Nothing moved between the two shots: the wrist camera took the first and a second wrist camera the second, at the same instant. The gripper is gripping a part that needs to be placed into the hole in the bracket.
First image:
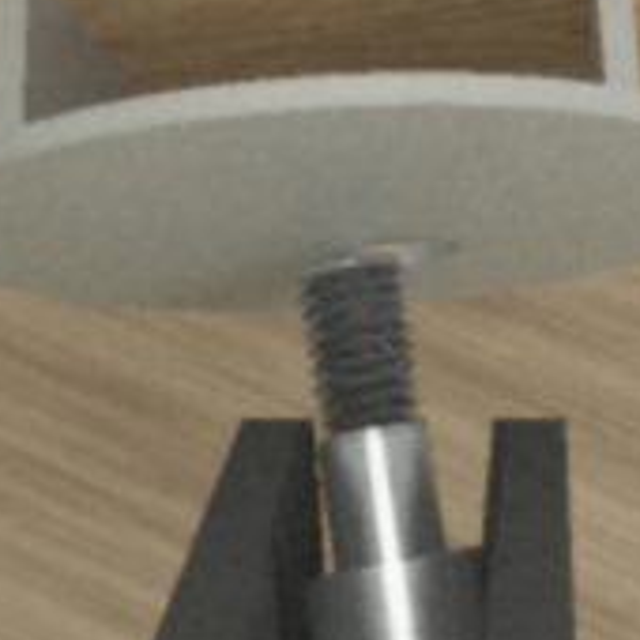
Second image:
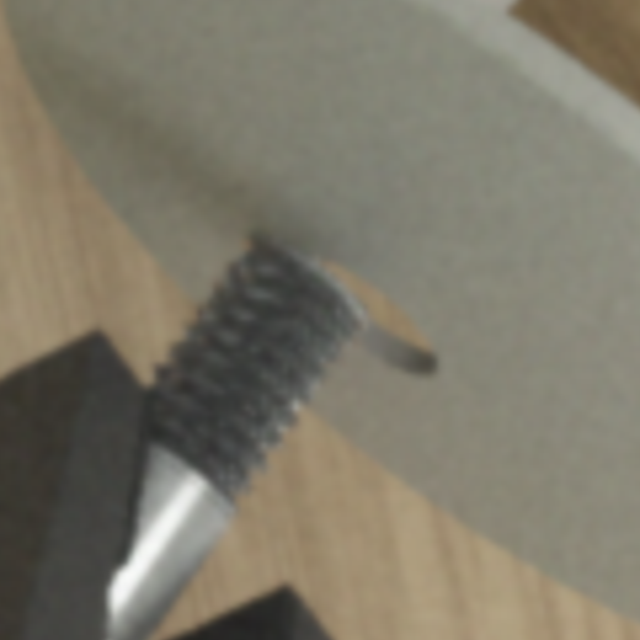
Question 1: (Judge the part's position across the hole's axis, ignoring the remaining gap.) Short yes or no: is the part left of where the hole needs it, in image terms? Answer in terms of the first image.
Yes
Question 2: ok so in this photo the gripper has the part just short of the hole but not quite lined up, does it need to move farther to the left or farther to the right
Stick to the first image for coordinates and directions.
farther to the right
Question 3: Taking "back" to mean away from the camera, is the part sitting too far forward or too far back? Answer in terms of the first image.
too far back
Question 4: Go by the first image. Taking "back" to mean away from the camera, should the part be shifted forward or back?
forward
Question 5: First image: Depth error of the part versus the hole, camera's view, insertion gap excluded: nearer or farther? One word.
farther
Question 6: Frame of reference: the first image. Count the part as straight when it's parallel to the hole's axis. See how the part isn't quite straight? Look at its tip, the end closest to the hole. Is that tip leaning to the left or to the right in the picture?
Left
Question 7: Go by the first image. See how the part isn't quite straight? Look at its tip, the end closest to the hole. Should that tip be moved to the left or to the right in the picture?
Right
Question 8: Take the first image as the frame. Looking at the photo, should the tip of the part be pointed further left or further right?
It should be pointed further right.
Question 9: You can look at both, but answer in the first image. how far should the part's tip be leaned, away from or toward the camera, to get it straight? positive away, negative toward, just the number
+4°
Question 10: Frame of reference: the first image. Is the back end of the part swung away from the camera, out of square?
Yes
